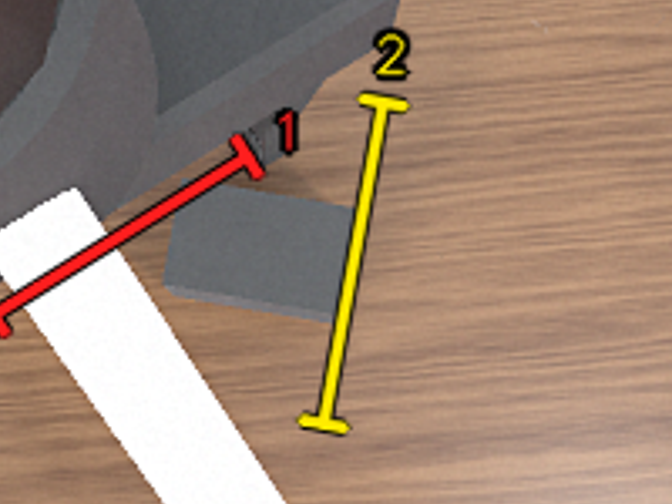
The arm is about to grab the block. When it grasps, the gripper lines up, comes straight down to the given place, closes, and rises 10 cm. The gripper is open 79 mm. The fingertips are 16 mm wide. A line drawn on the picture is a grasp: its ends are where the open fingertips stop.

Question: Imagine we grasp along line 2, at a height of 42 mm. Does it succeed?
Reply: No.
